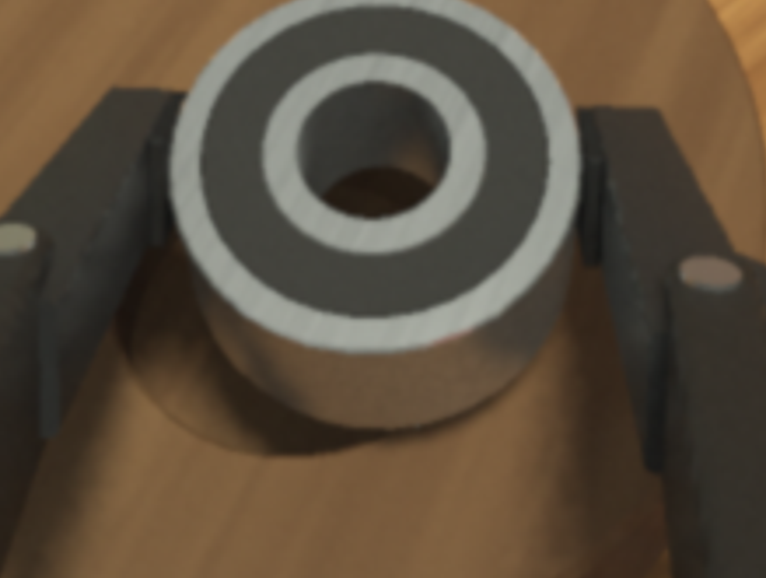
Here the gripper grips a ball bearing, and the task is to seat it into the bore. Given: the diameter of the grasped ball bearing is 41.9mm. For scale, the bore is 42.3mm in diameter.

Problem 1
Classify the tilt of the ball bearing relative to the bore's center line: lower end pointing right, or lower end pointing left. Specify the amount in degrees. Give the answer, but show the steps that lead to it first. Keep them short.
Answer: Lower end at x=380, y=231
10 mm back along its center line: x=376, y=183
If it were straight, that would be at x=378, y=179
The difference has a component of 2.6 px left
At about 9.5 px/mm, that's 2.6 / 9.5 = 0.3 mm
Its back end leans asin(0.3 / 10) = 2° that way, so its lower end points right
Answer: right, 2°
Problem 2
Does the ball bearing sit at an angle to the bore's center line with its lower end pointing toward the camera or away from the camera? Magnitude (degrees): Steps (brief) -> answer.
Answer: Lower end at x=380, y=231
10 mm back along its center line: x=376, y=183
If it were straight, that would be at x=378, y=179
The difference has a component of 4.3 px toward the camera
At about 8.37 px/mm, that's 4.3 / 8.37 = 0.5 mm
Its back end leans asin(0.5 / 10) = 3° that way, so its lower end points away from the camera
Answer: away, 3°
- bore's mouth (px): x=298, y=261
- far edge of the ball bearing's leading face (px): x=365, y=70
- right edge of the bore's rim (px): x=484, y=246
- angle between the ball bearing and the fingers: 53°
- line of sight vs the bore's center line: 30°
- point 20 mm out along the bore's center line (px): x=287, y=158
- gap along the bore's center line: 6.3 mm
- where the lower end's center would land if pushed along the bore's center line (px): x=381, y=261
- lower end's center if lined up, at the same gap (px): x=295, y=230
